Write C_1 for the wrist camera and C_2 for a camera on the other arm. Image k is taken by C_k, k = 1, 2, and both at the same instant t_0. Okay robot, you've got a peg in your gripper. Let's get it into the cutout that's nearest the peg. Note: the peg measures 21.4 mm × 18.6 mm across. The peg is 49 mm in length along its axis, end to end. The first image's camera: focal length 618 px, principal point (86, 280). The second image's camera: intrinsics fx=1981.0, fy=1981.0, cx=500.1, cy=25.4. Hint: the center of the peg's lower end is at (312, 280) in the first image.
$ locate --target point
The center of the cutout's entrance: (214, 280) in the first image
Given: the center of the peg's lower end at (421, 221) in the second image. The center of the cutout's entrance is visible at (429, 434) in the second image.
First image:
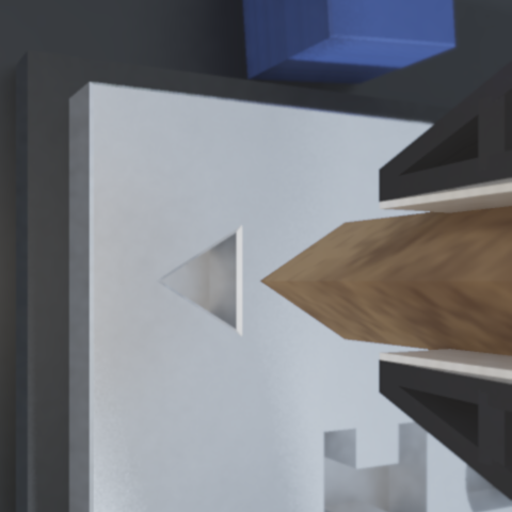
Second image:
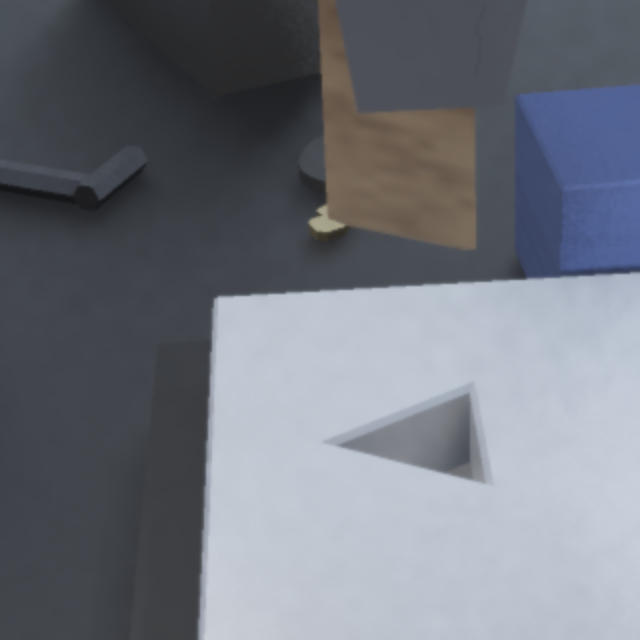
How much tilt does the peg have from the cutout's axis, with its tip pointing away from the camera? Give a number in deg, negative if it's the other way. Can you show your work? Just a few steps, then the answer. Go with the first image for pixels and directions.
If it were straight, the peg would be seen about 41° from end-on
It's seen about 41° from end-on
Its tail end leans 41 - 41 = 0°
Answer: 0

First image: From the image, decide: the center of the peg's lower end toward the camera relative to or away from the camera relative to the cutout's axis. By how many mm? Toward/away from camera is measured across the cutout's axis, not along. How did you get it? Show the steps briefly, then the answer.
The first image: tip at (312, 280), cutout at (214, 280)
The second image: tip at (421, 221), cutout at (429, 434)
Let g be the gap along the axis, d the offset away from the first image's camera, and s the offset downward in the first image
s ≈ 0.0 mm
In the first image it looks 17.4 mm out along the axis: 0.54 g + 0.84 d = 17.4
In the second image it looks 27.8 mm out along the axis: 0.83 g + 0.04 d - 0.55 s = 27.8
Solving: g = 33.5 mm, d = -0.8 mm
Answer: Toward, 0.8 mm
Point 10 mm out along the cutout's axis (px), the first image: (239, 280)
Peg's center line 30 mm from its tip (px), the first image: (466, 280)
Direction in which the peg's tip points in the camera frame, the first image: [-0.35, 0.00, 0.94]
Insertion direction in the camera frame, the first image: [-0.35, 0.00, 0.94]
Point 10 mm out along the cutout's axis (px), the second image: (428, 372)
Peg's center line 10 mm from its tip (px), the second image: (420, 153)
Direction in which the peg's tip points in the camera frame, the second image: [0.01, 0.93, 0.37]
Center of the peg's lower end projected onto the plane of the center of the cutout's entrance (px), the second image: (426, 435)
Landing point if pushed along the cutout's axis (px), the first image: (212, 280)
